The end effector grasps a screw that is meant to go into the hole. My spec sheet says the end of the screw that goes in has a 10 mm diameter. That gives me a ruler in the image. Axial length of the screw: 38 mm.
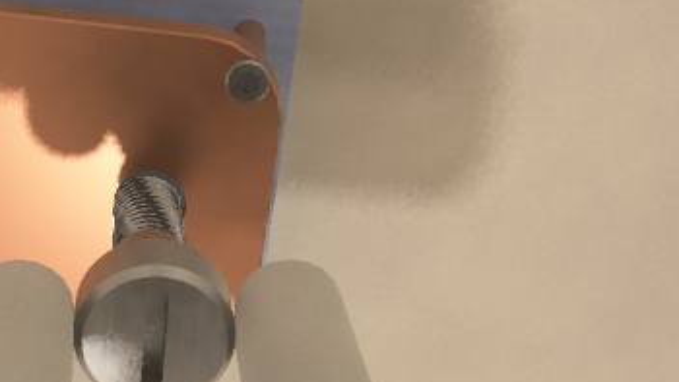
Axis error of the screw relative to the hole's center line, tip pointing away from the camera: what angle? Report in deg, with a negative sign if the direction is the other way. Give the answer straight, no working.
1

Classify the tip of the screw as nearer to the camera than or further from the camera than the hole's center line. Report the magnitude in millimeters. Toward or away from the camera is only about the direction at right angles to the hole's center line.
1.9 mm nearer

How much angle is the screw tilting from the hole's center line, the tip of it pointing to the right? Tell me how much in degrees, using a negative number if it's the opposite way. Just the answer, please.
-6

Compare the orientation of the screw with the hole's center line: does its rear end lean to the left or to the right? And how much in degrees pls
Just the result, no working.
6° right

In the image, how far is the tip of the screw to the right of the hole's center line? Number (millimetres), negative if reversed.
-0.4

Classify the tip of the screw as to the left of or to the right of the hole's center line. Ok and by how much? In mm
0.4 mm left
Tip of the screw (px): (146, 205)
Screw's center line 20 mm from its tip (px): (150, 270)
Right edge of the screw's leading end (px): (179, 211)
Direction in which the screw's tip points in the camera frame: [0.00, -0.33, 0.94]
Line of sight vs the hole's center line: 25°
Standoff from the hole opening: 4.8 mm
